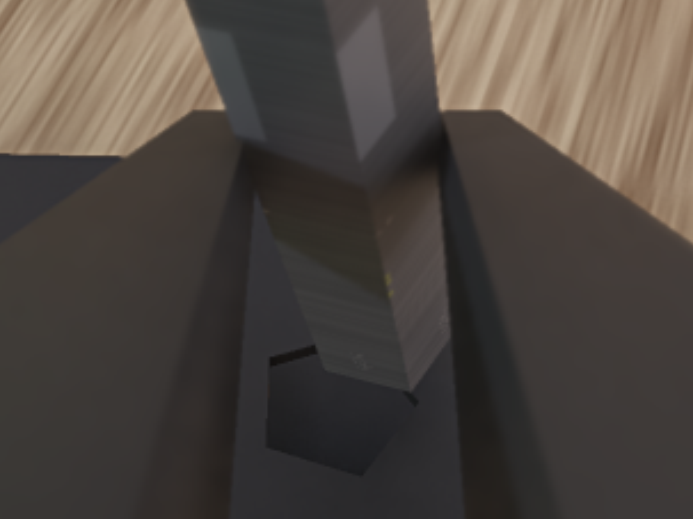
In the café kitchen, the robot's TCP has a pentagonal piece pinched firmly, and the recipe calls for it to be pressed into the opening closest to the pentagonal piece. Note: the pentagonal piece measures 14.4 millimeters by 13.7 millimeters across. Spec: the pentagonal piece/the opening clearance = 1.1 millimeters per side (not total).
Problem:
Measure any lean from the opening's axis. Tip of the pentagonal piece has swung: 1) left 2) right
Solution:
2
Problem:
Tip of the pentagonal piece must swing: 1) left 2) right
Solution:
1
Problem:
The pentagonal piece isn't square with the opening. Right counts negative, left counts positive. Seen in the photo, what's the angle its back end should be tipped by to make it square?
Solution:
-7°
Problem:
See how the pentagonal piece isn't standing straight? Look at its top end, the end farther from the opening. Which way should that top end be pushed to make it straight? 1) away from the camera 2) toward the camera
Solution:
1
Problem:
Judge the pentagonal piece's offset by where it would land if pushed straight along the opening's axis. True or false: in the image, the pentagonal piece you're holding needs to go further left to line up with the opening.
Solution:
True
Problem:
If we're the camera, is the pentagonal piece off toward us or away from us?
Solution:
away from us
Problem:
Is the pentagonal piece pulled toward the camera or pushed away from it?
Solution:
pushed
